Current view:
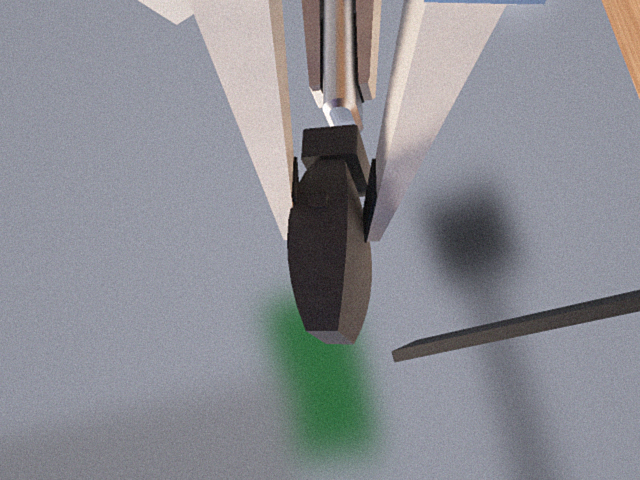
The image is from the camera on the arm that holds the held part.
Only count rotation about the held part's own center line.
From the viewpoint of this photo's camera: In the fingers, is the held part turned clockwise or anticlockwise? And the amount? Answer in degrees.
anticlockwise, 14°

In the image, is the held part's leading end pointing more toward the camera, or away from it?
away
